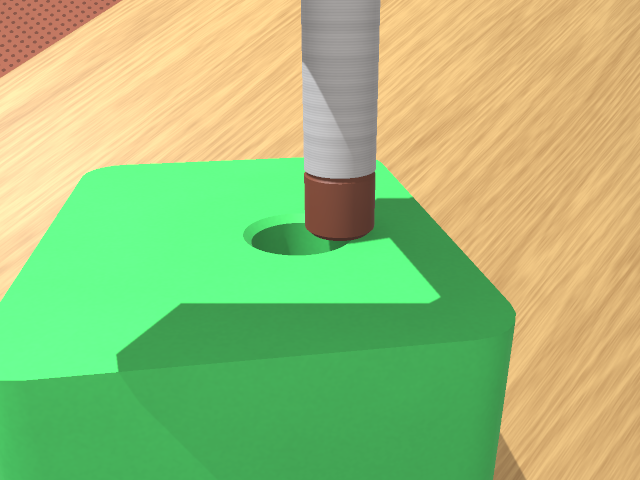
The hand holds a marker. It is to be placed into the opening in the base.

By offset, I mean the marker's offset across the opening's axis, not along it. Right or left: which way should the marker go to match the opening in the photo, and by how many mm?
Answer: Left, 8 mm

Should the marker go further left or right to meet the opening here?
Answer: left

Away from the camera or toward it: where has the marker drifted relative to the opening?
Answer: Away from it

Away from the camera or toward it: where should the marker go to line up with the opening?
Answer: Toward it

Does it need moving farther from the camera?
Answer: No.
